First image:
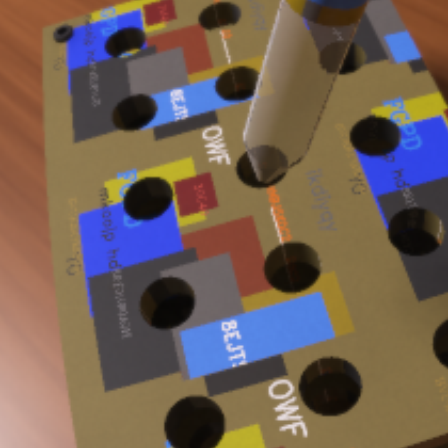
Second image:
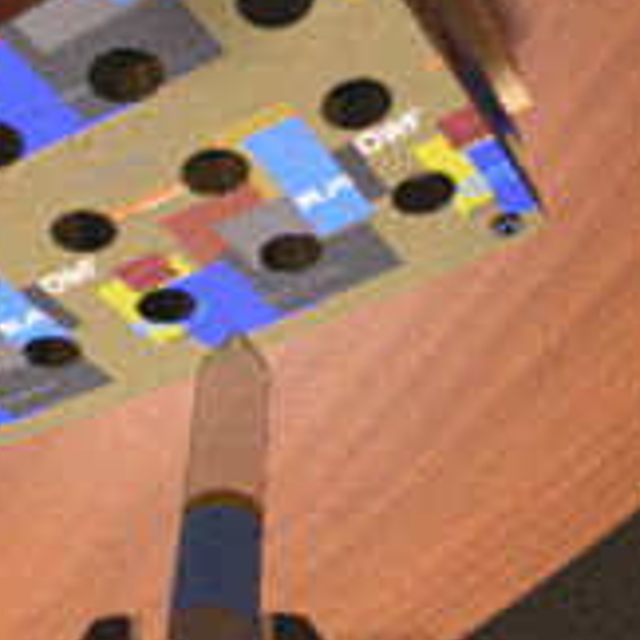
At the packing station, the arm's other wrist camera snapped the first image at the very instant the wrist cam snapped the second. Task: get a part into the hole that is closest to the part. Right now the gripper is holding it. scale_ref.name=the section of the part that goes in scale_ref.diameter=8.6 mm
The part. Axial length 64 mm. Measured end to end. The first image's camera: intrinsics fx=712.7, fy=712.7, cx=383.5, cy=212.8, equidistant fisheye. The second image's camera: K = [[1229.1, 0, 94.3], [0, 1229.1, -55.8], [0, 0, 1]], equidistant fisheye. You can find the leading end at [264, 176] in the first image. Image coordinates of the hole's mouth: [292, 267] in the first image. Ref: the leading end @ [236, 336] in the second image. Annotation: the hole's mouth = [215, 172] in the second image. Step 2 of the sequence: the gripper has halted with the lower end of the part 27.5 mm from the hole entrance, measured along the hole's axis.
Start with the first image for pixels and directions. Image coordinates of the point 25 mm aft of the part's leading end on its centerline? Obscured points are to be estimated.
[308, 43]
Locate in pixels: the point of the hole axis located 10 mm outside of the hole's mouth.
[285, 237]
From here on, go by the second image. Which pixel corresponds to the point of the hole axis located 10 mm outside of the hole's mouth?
[220, 226]
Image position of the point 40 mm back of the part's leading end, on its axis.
[217, 576]
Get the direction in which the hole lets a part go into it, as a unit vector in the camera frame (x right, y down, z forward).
[0.00, -0.59, 0.80]
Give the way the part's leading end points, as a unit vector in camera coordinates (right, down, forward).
[0.14, -0.33, 0.93]
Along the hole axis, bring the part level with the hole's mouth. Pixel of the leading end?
[221, 176]
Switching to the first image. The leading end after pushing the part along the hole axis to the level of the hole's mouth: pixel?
[286, 270]
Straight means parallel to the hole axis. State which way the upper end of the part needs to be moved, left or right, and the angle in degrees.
Left, 19 degrees
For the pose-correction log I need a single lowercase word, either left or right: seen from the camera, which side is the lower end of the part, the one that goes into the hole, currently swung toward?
left
